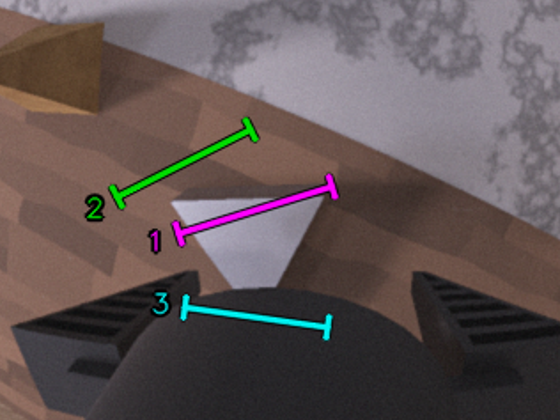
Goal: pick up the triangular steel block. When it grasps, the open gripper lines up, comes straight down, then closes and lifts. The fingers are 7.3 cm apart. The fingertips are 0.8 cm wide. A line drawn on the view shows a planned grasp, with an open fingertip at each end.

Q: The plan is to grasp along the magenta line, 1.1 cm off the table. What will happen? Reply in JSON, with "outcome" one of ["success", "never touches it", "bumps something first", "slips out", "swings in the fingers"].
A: {"outcome": "success"}
